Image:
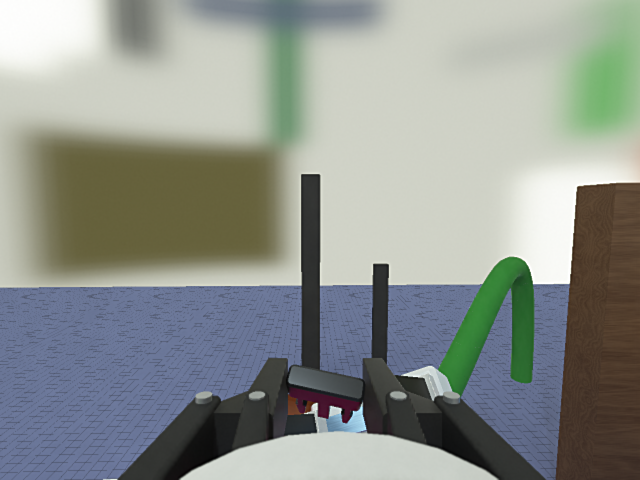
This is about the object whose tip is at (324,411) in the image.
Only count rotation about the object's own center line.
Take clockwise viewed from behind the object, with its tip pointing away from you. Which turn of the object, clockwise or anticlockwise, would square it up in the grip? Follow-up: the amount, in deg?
12° anticlockwise
